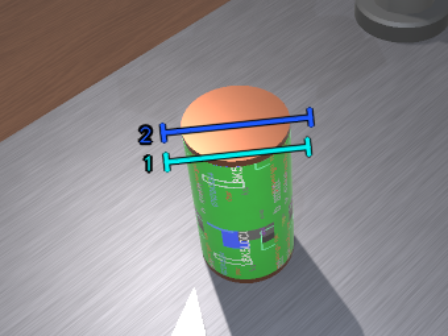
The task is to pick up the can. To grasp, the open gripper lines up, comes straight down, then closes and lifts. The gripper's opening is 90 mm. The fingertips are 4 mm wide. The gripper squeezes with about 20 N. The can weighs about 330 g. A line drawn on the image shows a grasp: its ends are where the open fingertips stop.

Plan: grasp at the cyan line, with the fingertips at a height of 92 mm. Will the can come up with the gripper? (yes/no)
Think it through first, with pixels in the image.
Open fingertips: [166, 162] and [308, 146]
Way in: clear.
The fingers overlap it by 30 mm from their tips.
Width at the pads: 65 mm
Once gripped, the pads press on it head-on.
Weight: about 330 g
Center of mass: [242, 188], 2 mm horizontally from the middle of where it's gripped
The pads can hold that.
Answer: yes
